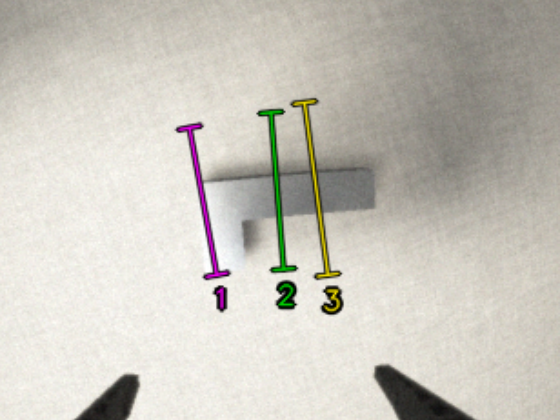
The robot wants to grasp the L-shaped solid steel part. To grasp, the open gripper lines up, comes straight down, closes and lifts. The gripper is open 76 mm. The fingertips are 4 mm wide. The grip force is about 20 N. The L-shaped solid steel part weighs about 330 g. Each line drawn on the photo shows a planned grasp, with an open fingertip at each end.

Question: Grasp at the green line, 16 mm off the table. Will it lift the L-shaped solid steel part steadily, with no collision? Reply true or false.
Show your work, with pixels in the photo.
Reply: Open fingertips: (270, 112) and (283, 269)
Way in: clear.
The fingers overlap it by 5 mm from their tips.
Width at the pads: 18 mm
Once gripped, the pads press on it head-on.
Weight: about 330 g
Center of mass: (272, 204), 6 mm horizontally from the middle of where it's gripped
The pads can hold that.
Answer: true
